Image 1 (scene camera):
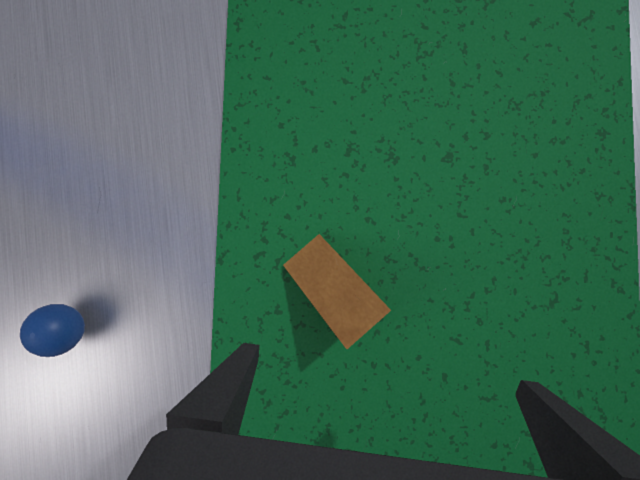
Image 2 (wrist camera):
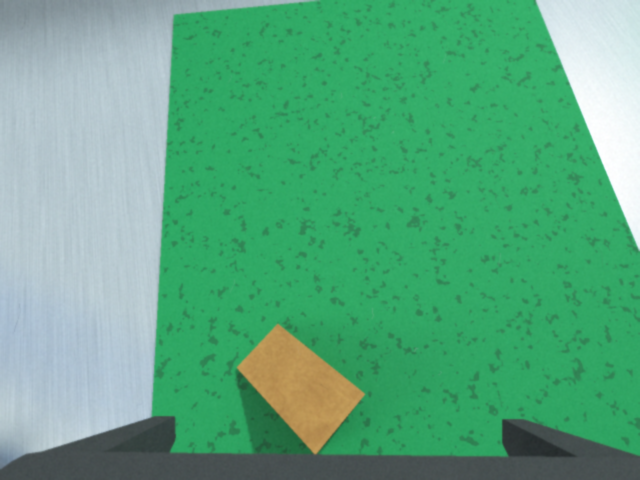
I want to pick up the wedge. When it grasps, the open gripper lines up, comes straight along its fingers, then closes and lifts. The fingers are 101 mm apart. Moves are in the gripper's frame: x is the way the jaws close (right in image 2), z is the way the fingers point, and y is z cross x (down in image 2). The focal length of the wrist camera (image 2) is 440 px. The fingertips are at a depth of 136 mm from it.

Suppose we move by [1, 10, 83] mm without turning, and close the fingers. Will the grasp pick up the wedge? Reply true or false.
false

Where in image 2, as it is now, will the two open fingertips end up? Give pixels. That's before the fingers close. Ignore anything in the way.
[237, 373] and [439, 374]

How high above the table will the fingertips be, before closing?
41 mm
